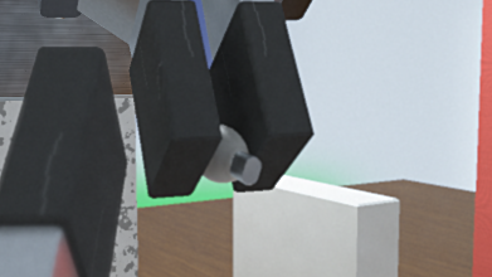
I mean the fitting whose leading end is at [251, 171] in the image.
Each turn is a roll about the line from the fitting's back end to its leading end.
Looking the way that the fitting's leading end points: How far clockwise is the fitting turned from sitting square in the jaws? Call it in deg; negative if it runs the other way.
-17

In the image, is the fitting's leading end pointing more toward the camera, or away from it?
Toward

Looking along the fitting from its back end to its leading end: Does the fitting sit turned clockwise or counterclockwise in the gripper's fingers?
Counterclockwise
